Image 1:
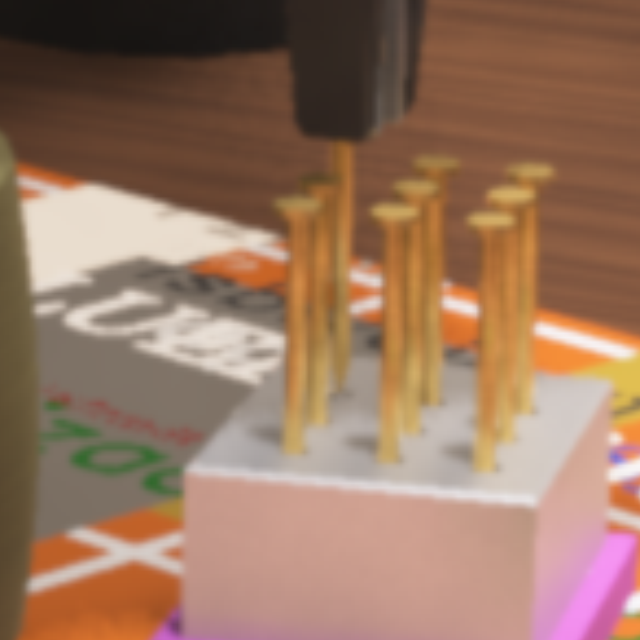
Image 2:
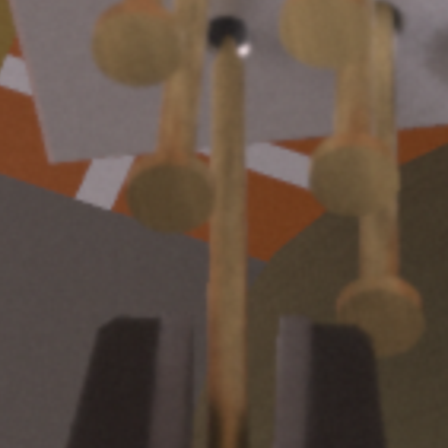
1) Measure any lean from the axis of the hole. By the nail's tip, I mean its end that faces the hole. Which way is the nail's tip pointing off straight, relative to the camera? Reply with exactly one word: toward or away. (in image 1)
away
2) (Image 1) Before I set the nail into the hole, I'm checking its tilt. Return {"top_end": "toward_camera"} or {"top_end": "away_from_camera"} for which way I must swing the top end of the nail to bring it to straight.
{"top_end": "away_from_camera"}
